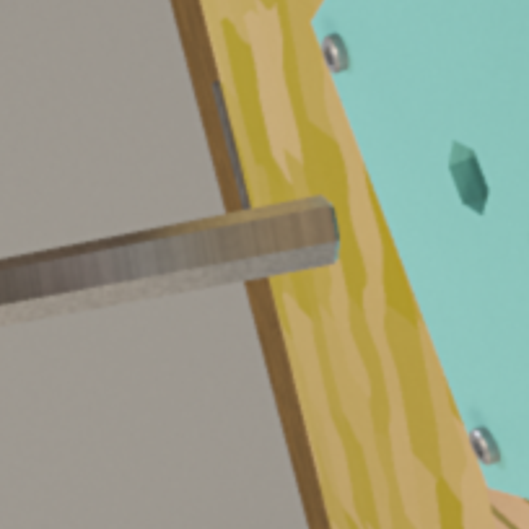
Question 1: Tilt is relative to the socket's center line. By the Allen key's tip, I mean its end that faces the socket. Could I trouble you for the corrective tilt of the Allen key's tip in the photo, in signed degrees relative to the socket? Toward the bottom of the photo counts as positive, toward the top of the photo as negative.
-10.0°
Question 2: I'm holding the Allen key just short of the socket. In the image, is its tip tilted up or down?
Down
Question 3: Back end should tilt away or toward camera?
toward
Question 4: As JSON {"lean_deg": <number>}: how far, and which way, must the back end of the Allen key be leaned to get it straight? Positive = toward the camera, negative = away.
{"lean_deg": 2.4}
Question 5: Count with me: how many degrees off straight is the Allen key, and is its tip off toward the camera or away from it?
2.4 degrees, toward the camera.
